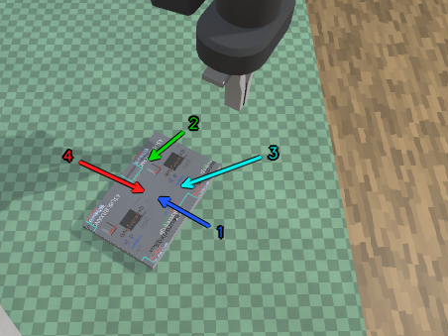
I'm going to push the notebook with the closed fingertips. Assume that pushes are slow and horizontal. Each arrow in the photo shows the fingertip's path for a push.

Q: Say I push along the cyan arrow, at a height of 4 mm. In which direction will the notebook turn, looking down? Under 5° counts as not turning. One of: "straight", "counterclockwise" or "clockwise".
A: counterclockwise
